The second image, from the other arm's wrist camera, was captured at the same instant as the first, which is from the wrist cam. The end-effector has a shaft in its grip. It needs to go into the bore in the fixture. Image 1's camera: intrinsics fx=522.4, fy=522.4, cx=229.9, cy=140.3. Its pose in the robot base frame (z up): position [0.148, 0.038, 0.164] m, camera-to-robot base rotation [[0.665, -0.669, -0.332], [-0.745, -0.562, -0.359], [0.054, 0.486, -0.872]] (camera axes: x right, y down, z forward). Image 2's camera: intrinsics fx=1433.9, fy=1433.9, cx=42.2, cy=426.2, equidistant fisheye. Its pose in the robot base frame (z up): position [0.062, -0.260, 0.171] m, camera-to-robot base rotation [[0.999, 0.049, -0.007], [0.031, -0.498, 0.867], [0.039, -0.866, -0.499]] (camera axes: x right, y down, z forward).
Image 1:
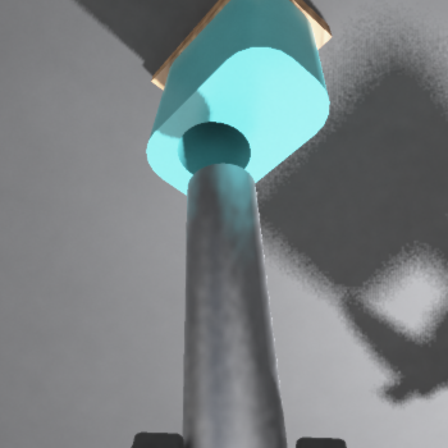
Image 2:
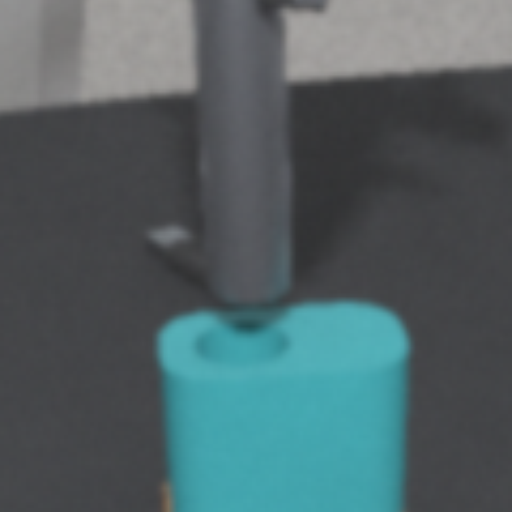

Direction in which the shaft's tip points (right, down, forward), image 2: [0.11, 0.80, 0.59]
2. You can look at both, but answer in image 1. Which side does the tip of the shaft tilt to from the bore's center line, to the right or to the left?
Left
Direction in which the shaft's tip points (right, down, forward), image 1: [-0.05, -0.64, 0.77]
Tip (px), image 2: (249, 286)
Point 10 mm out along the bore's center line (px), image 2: (240, 297)
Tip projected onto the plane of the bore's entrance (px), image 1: (223, 152)
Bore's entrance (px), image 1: (214, 152)
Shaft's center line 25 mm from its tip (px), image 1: (225, 272)
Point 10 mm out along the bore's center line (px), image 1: (211, 177)
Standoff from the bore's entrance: 13.0 mm
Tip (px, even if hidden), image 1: (221, 184)
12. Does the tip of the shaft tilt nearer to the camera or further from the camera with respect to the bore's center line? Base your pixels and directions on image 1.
Nearer
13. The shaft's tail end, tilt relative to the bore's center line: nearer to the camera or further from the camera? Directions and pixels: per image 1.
Further
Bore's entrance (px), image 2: (241, 343)
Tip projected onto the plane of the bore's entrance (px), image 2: (251, 347)
